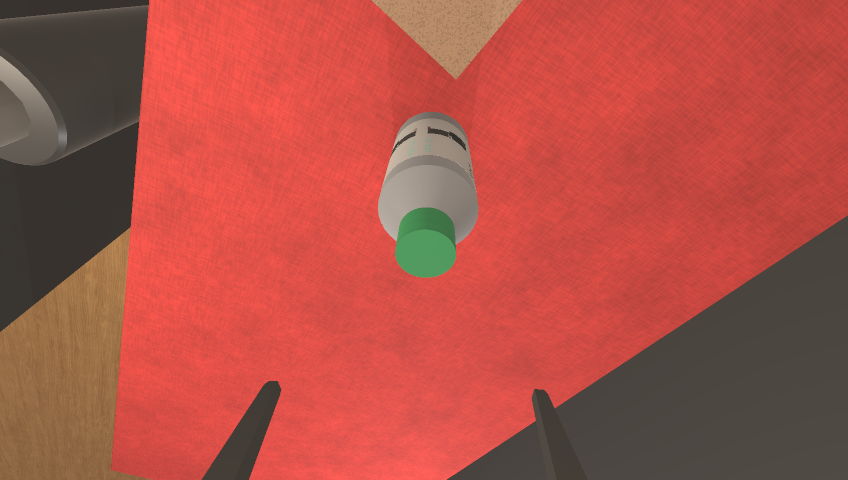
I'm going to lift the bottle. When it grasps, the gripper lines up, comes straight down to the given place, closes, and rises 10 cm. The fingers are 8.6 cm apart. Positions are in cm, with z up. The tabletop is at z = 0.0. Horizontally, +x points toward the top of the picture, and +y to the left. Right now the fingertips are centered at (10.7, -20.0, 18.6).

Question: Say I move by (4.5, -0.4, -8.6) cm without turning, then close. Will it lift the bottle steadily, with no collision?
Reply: No.

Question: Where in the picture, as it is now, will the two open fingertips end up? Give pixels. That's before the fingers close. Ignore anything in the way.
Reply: (331, 160) and (519, 161)

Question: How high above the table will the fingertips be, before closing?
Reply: 10.0 cm

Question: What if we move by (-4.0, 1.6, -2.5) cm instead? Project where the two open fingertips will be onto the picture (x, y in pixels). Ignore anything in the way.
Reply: (284, 383) and (469, 389)

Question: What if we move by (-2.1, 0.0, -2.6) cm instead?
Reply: (312, 358) and (511, 364)

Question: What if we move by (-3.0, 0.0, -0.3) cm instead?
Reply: (299, 420) and (517, 428)

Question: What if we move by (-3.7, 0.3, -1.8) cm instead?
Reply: (307, 395) and (502, 402)
